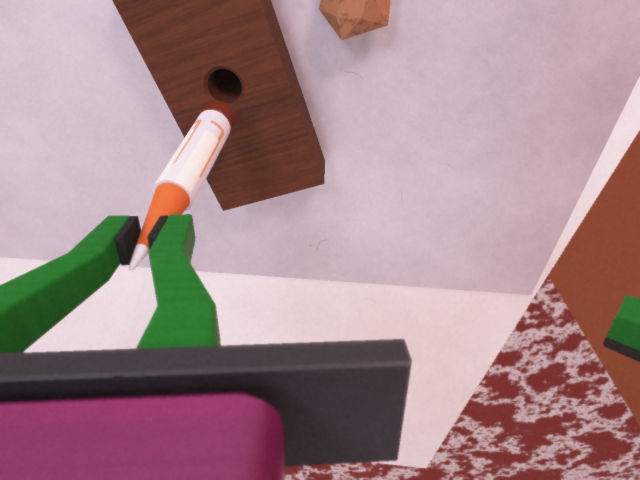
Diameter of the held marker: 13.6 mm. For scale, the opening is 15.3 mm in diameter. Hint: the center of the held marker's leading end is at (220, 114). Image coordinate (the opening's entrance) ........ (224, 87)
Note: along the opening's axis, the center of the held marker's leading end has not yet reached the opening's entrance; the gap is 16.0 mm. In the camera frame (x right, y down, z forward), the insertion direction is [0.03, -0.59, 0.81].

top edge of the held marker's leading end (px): (217, 101)
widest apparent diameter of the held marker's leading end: 29 px
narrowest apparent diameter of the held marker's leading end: 23 px
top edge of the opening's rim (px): (221, 69)
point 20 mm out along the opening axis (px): (213, 102)
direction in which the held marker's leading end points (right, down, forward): [0.12, -0.70, 0.71]
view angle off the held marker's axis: 34°
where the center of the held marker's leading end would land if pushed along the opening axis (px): (227, 102)
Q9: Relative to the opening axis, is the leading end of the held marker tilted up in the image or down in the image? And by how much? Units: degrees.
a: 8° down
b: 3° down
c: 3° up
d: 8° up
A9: d
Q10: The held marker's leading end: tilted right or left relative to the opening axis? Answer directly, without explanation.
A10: right
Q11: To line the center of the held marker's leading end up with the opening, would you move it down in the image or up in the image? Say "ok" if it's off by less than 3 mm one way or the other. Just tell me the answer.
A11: up
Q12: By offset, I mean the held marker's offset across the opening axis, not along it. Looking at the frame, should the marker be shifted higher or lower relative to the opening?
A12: Higher
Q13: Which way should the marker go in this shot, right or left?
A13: It should go left.
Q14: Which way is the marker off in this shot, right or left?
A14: It's off to the right.
